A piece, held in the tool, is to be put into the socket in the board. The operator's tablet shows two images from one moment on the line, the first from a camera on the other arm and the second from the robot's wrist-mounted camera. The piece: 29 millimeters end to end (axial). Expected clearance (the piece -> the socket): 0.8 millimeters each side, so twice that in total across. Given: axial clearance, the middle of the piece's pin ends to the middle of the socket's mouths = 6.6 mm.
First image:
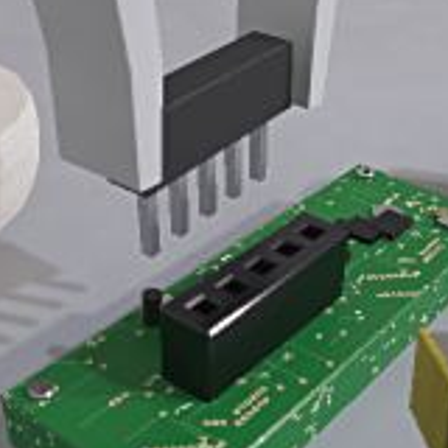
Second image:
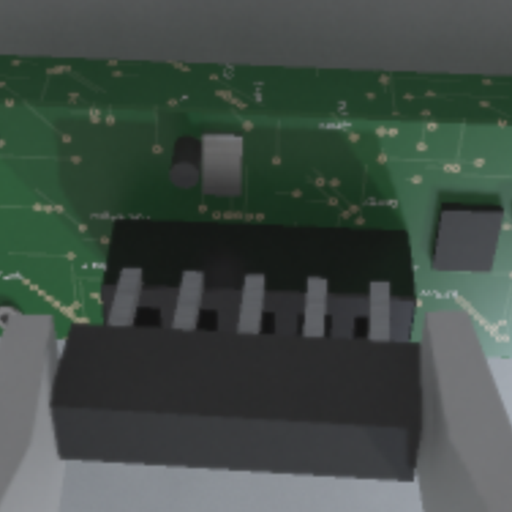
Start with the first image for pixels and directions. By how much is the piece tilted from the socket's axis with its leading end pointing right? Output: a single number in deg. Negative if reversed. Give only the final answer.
1.8
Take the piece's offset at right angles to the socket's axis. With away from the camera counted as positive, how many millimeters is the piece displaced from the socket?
7 mm
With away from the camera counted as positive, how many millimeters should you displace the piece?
-7 mm
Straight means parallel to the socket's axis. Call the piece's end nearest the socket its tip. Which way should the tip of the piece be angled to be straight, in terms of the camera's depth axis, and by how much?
Toward the camera, 2.7°
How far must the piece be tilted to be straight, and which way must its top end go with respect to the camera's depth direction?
2.7 degrees, top end away from the camera
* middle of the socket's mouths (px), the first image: [261, 265]
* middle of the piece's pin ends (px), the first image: [208, 213]
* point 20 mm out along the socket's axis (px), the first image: [265, 169]
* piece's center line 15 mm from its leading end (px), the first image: [205, 143]
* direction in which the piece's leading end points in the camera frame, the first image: [0.03, 0.81, 0.58]
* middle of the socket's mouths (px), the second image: [257, 325]
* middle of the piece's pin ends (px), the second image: [255, 282]
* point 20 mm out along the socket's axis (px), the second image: [253, 425]
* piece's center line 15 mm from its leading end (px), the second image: [244, 359]
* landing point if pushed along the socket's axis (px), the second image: [256, 251]
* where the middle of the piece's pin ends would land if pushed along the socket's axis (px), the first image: [207, 242]
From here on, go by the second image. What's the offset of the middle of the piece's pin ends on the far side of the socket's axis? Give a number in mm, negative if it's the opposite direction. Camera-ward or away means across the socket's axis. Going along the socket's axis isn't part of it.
-13
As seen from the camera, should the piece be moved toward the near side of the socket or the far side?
far
